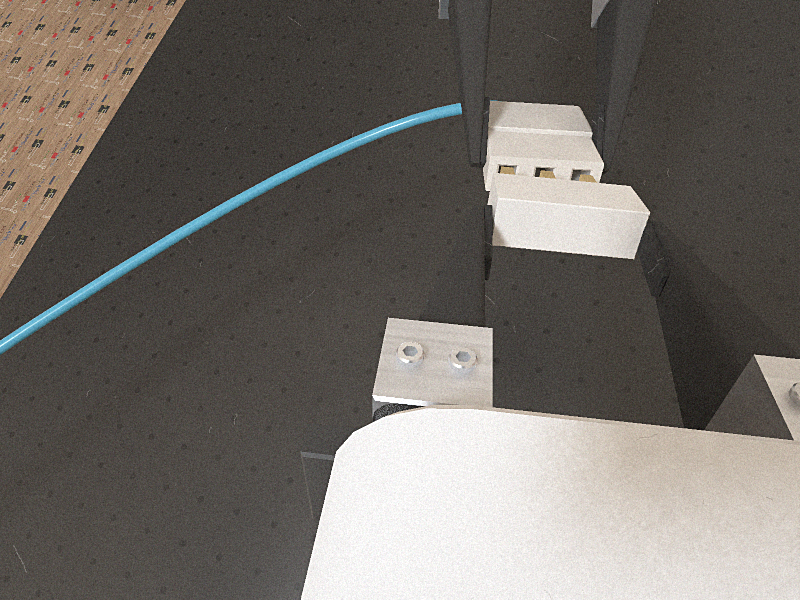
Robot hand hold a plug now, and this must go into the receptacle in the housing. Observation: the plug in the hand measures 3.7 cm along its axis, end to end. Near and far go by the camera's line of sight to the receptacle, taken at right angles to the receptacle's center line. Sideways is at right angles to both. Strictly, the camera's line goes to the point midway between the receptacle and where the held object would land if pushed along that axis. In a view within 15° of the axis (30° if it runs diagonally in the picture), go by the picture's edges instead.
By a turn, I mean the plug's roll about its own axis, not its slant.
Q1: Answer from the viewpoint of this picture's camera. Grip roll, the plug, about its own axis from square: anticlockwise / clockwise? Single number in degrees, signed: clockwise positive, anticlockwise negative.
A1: +1.9
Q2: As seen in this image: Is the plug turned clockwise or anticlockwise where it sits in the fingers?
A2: Clockwise
